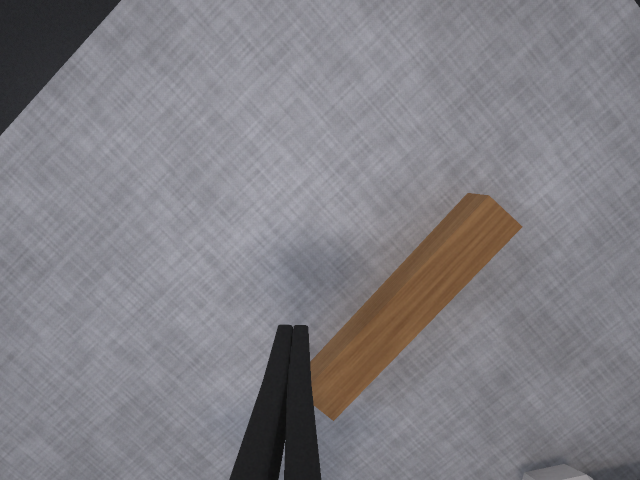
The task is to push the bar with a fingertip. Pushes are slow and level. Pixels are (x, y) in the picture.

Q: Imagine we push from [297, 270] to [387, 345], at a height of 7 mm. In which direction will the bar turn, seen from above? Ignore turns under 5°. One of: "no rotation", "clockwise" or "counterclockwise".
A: counterclockwise
